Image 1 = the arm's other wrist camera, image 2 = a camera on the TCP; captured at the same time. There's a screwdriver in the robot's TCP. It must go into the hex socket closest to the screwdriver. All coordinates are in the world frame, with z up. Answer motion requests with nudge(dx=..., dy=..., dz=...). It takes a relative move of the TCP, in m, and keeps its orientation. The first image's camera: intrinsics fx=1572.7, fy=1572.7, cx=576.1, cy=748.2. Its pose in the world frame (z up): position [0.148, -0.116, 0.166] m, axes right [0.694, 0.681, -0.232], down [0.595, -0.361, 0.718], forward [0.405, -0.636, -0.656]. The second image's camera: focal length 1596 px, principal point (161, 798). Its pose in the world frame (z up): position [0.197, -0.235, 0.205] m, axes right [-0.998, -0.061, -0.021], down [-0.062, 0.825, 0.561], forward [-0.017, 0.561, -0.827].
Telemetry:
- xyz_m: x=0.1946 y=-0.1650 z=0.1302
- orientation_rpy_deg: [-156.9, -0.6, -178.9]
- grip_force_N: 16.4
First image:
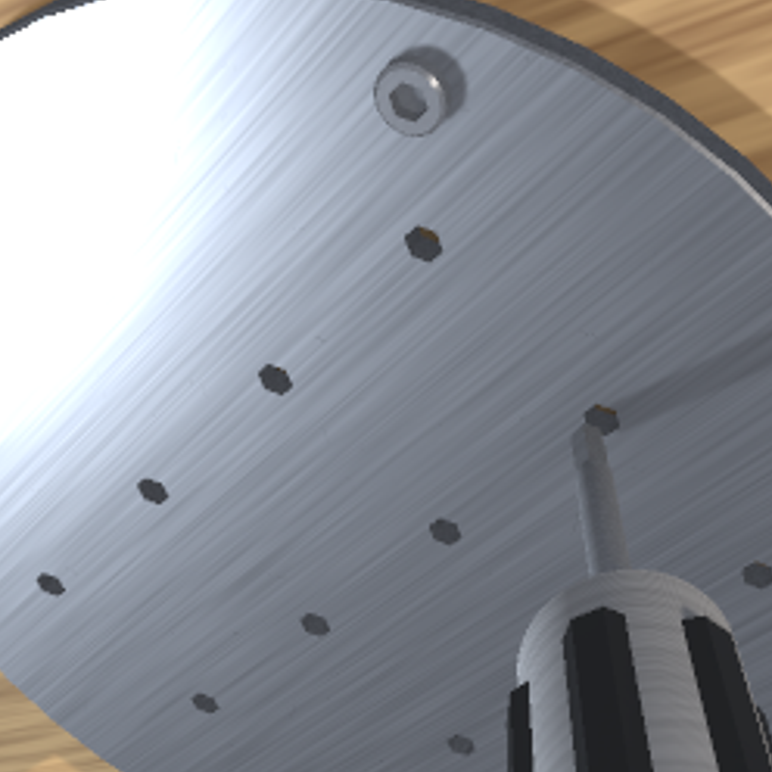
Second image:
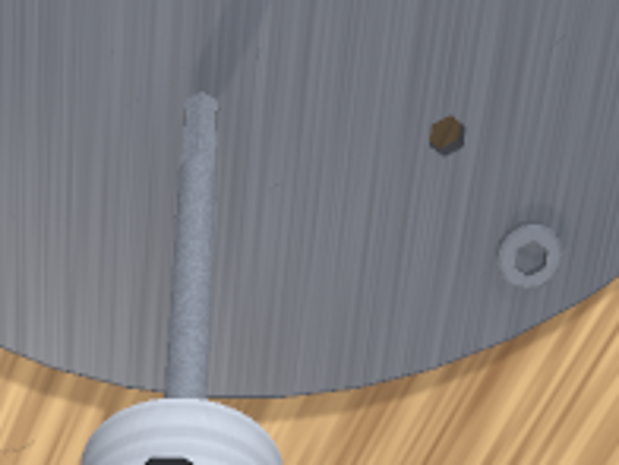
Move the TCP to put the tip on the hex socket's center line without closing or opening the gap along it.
nudge(dx=-0.0001, dy=0.0015, dz=0.0000)

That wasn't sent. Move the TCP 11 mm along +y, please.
nudge(dx=0.0000, dy=0.0110, dz=0.0000)
